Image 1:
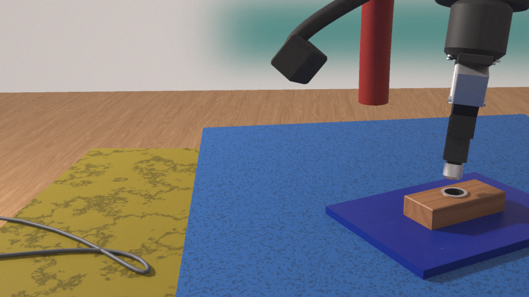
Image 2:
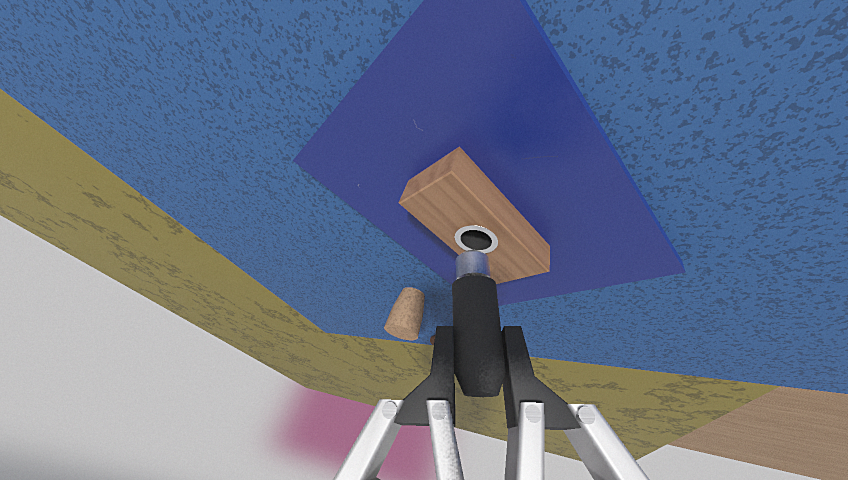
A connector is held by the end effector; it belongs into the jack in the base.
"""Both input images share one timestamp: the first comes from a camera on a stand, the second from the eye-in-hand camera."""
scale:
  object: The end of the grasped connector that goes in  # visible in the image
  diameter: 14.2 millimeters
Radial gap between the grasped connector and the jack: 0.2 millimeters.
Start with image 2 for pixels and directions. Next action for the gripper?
Swing the connector's tail end 13° left and 5° toward the camera, pivoting on its tip. Shift the connector 2.4 mm away from the camera. Then guide it straight in.
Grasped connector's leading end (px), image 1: [451, 178]
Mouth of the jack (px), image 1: [454, 191]
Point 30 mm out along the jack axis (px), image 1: [456, 155]
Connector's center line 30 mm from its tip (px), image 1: [457, 140]
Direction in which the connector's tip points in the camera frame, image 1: [-0.12, 0.99, 0.11]
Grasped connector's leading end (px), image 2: [471, 255]
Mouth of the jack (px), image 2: [475, 240]
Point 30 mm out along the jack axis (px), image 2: [464, 297]
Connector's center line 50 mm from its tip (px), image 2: [480, 380]
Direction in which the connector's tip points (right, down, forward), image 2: [0.03, -0.84, 0.55]
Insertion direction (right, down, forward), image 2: [0.26, -0.76, 0.59]
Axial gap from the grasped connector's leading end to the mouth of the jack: 10.7 mm
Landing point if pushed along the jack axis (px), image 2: [475, 236]
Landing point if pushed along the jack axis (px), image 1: [450, 191]
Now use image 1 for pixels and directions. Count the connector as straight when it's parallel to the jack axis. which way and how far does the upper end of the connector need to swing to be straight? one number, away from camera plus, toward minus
-13°
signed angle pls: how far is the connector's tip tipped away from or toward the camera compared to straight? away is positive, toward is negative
-13°
